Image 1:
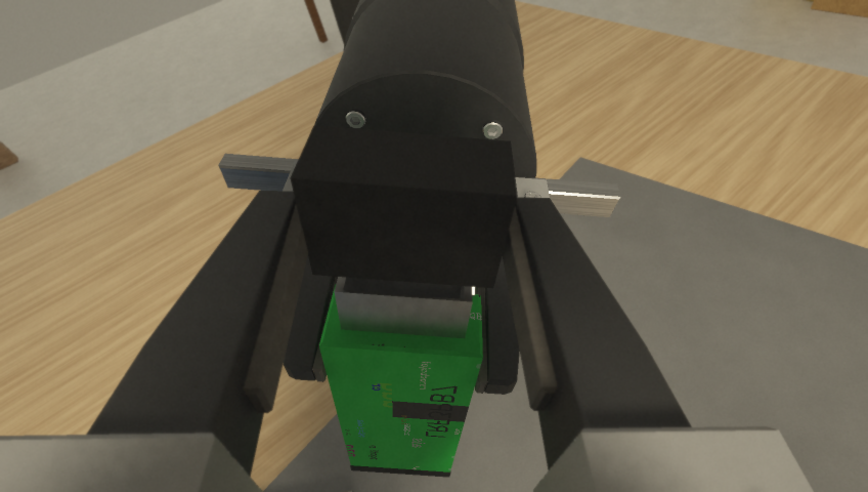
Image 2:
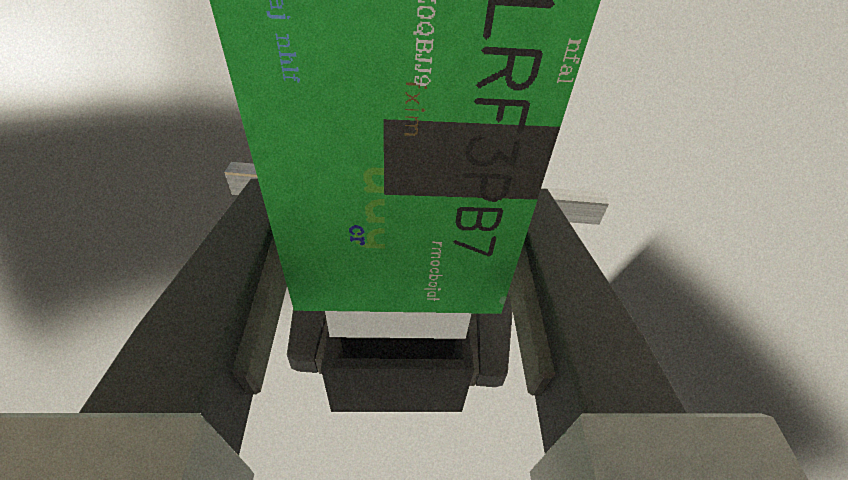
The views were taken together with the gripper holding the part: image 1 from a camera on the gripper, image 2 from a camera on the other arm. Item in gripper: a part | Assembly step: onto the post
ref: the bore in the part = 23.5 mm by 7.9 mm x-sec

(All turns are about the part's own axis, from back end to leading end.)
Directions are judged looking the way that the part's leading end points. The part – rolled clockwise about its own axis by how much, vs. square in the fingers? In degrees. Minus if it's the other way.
5
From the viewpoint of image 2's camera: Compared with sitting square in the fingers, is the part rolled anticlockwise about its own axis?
yes
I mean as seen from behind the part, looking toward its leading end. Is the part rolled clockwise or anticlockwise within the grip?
clockwise
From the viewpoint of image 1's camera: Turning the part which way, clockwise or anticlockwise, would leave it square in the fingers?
anticlockwise
